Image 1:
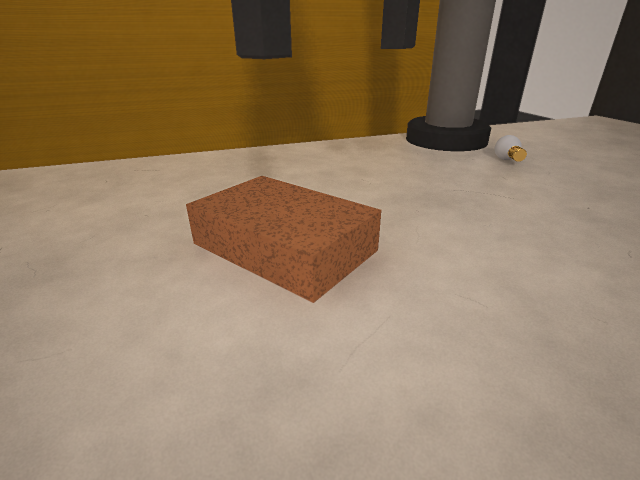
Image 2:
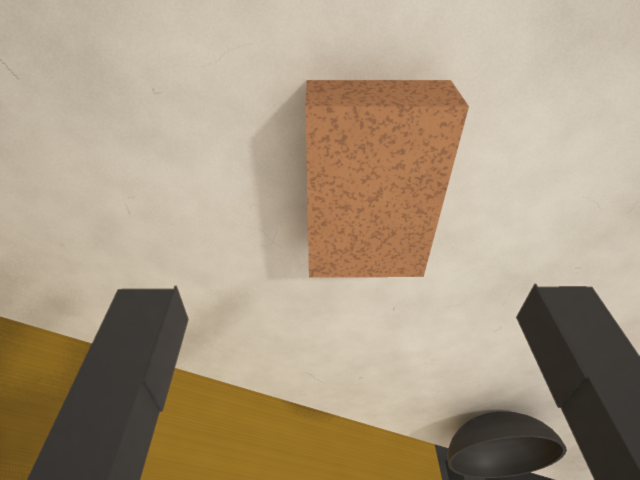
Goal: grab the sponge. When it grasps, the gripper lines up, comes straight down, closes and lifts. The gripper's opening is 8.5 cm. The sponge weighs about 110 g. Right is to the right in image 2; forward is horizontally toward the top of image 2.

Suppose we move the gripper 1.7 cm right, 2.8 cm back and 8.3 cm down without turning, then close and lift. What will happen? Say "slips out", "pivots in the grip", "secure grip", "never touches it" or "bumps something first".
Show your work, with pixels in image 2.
Open fingertips: (280, 195) and (468, 195)
Their height above the table: 1.8 cm
Way in: clear.
The fingers overlap it by 0.8 cm from their tips.
Width at the pads: 5.8 cm
Once gripped, the pads press on it head-on.
Weight: about 110 g
Center of mass: (371, 190), 0.1 cm horizontally from the middle of where it's gripped
The pads can hold that.
Answer: secure grip
